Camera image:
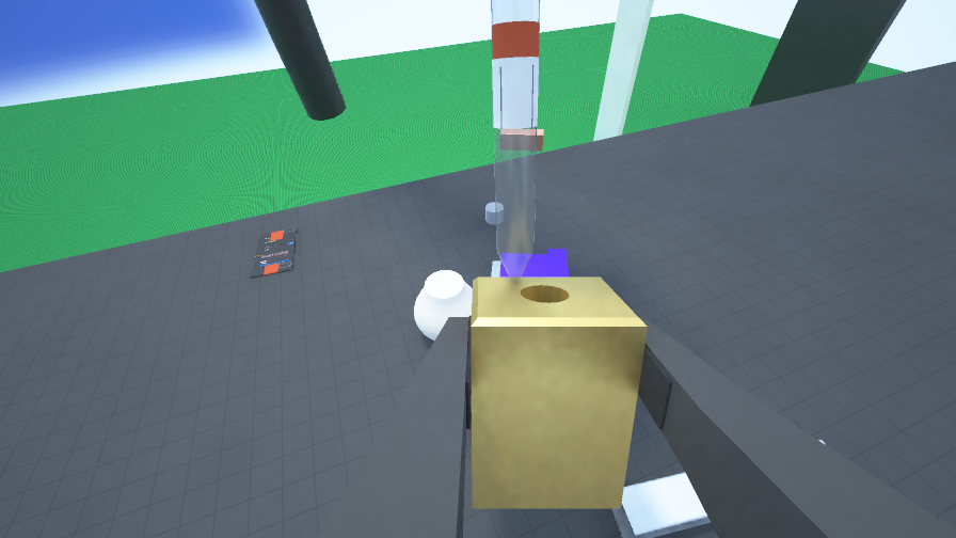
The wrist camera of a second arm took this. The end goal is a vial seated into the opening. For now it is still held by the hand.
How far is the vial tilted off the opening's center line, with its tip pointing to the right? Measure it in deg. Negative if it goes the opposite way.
+1
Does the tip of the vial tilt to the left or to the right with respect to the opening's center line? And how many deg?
1° right
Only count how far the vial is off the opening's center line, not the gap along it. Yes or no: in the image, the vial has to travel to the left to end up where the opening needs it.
No
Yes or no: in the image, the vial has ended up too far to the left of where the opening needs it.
Yes
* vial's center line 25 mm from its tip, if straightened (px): (517, 211)
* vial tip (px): (515, 279)
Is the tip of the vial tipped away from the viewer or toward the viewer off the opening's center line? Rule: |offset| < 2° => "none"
away
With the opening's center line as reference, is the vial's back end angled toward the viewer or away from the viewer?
toward
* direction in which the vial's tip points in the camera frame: [0.04, 0.90, 0.44]
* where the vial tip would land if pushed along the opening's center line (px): (515, 280)
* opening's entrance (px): (544, 293)
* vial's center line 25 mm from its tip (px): (515, 214)
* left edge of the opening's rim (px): (520, 292)
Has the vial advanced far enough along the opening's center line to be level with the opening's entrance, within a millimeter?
yes
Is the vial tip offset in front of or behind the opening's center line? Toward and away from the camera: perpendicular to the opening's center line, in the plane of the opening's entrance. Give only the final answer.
behind
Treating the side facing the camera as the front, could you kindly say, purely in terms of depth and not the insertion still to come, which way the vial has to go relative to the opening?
Toward the front
